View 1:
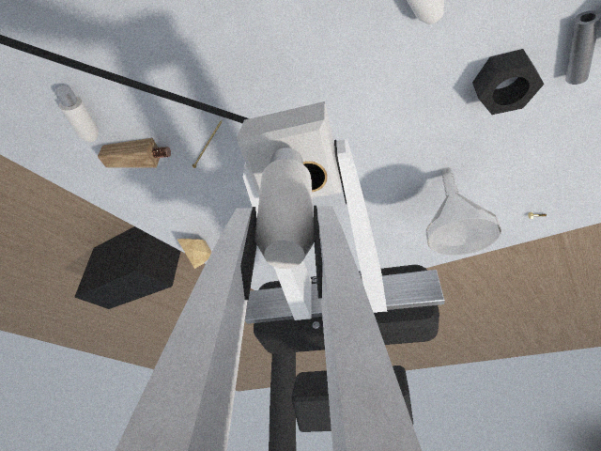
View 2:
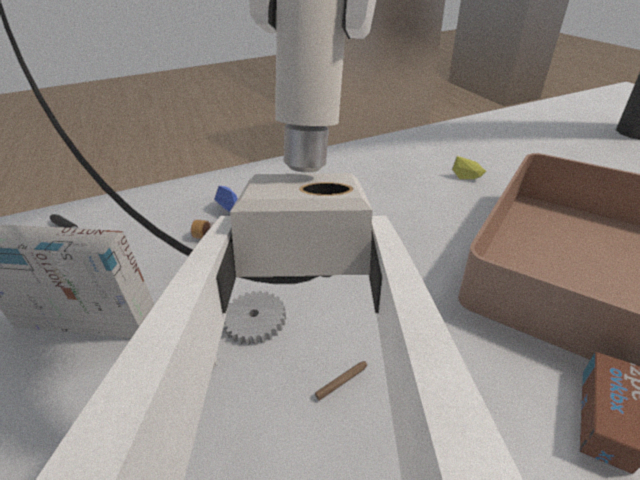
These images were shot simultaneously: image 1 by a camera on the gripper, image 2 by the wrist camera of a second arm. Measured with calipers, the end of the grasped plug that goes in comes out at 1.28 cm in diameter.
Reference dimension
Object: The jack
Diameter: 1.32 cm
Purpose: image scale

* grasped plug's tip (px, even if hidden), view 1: (286, 159)
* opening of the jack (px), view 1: (309, 177)
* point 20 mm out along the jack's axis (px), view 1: (306, 206)
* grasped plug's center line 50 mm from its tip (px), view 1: (284, 250)
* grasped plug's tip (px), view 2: (304, 168)
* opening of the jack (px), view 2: (326, 188)
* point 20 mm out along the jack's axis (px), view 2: (326, 113)
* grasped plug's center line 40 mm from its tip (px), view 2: (311, 17)
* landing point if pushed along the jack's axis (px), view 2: (304, 179)
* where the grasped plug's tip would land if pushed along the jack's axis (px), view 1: (287, 155)

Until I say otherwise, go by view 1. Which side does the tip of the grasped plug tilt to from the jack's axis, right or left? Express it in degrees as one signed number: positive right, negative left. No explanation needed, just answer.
-4

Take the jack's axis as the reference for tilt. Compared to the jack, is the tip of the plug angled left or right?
Left.

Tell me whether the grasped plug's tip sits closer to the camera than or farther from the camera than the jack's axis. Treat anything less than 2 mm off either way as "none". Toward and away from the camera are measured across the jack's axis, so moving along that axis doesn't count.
closer

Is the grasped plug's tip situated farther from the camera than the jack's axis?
no

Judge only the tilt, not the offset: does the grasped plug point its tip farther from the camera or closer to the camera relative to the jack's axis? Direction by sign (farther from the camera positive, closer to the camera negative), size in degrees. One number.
-1

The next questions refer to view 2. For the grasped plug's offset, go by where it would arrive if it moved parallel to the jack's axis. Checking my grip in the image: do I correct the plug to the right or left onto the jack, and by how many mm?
Right, 6.2 mm

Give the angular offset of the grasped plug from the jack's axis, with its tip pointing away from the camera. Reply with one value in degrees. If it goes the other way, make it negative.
3

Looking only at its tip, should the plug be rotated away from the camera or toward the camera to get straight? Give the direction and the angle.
Toward the camera, 3°

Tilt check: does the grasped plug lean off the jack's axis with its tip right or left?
left
